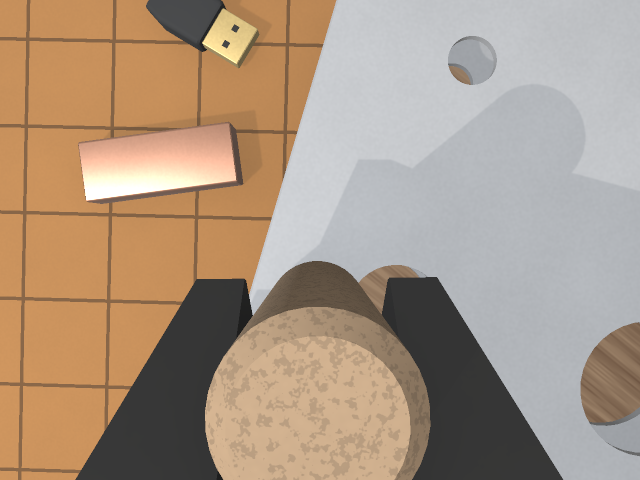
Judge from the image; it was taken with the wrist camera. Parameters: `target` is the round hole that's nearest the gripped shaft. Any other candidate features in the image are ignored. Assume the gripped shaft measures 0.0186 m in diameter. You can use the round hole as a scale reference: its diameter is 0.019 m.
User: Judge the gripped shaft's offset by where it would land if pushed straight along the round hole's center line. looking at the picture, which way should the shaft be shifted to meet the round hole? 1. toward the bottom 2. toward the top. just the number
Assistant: 1
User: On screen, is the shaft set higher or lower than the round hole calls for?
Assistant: higher
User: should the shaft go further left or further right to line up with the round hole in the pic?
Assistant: further right
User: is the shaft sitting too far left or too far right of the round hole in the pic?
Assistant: too far left
